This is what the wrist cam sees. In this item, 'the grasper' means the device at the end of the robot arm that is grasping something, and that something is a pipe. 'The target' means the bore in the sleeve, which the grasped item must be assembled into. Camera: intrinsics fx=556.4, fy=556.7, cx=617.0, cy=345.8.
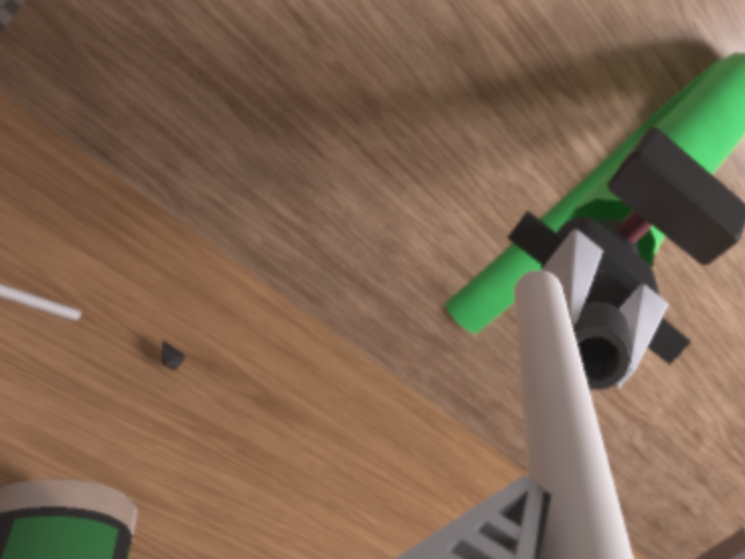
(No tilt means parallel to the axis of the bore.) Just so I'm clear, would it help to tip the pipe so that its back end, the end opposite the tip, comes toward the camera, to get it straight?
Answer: Yes

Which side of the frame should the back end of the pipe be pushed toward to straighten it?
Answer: Left

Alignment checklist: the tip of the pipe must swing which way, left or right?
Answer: right

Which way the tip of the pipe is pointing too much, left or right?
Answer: It points too much to the left.

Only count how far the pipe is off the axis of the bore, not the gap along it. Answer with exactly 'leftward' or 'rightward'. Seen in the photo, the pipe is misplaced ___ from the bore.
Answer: leftward

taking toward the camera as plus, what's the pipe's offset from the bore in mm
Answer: +20.5 mm
